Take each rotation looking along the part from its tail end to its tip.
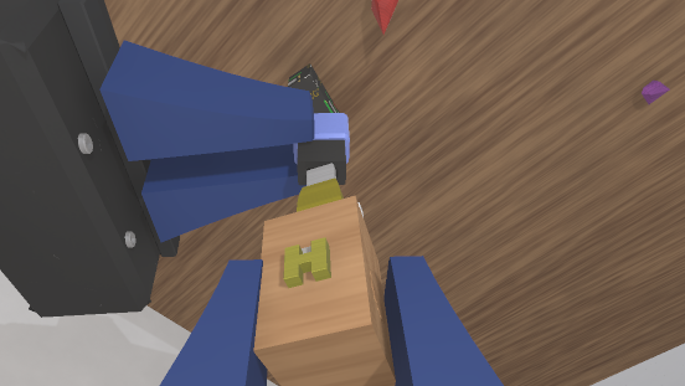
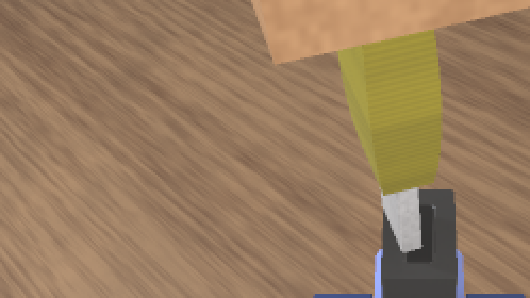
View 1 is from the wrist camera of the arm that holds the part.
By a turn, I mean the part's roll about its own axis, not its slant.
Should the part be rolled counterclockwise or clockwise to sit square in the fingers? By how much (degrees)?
clockwise, 17 degrees
